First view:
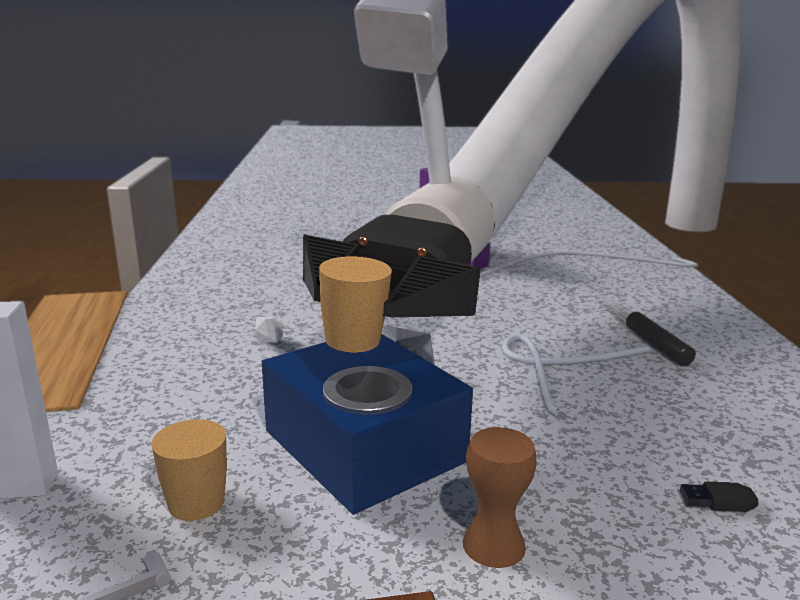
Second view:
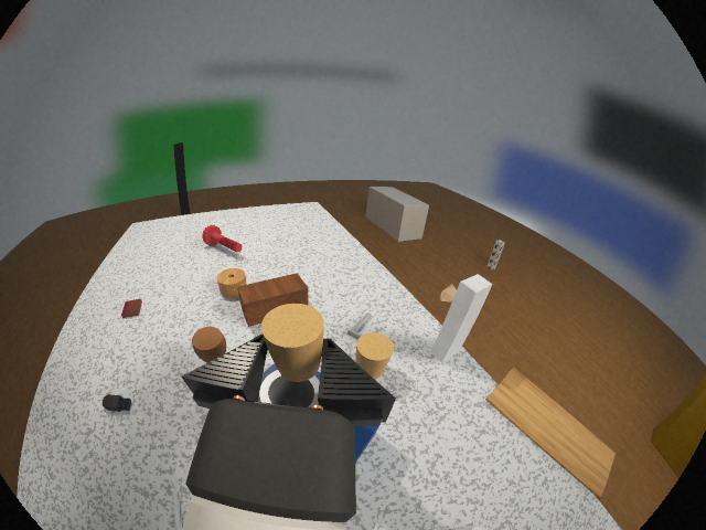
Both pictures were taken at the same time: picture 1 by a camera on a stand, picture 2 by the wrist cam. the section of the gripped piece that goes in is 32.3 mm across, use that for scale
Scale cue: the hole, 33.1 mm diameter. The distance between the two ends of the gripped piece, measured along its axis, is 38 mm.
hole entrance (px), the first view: (367, 386)
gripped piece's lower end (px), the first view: (352, 339)
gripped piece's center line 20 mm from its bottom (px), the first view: (354, 302)
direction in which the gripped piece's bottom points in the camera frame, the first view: [-0.06, 0.92, 0.39]
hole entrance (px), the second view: (291, 392)
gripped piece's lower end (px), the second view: (298, 364)
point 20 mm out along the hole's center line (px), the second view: (289, 377)
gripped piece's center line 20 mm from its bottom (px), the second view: (295, 344)
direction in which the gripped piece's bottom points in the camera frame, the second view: [-0.03, 0.87, 0.49]
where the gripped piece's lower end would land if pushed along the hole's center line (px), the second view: (300, 386)
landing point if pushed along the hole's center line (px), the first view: (353, 389)

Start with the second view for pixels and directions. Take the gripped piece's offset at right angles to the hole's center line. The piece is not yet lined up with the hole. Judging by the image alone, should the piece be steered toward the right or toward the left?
Toward the left

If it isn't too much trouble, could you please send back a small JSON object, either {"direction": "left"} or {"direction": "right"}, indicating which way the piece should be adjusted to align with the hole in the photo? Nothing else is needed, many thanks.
{"direction": "left"}

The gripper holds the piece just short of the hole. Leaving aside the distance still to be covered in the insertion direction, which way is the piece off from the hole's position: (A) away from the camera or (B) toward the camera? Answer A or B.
A
